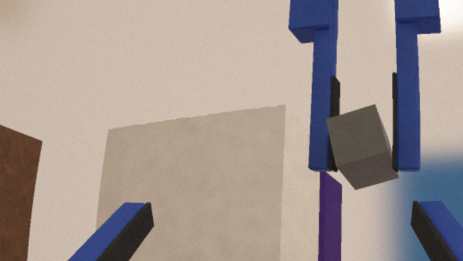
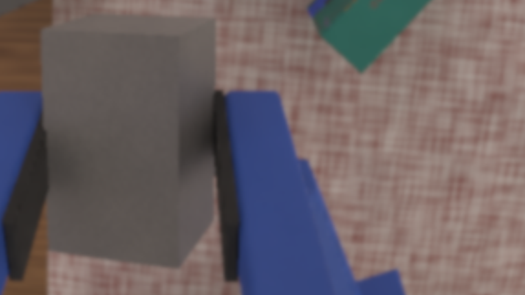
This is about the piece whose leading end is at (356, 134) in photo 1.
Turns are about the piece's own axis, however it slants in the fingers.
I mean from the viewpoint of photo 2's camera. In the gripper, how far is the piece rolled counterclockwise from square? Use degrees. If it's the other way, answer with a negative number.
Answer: -16
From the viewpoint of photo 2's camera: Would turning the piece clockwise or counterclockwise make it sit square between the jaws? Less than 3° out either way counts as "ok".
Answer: Counterclockwise
